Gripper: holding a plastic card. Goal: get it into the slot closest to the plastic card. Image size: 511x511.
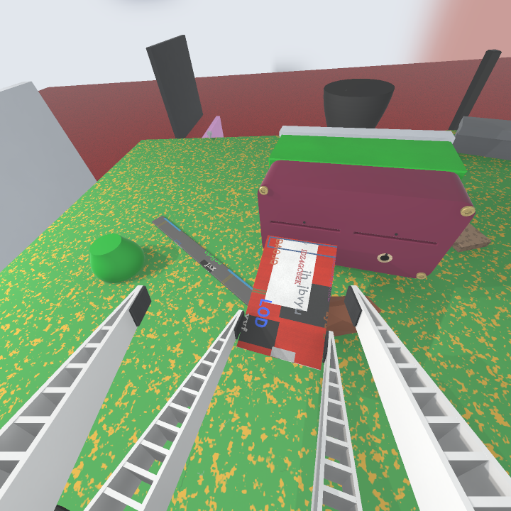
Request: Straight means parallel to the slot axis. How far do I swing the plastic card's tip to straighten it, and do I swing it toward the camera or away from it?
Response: 16°, away from the camera
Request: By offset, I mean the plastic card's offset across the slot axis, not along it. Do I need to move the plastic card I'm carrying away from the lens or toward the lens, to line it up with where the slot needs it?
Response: I need to move it toward the lens.
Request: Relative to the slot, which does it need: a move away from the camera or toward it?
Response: toward
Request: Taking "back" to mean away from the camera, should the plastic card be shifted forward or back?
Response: forward
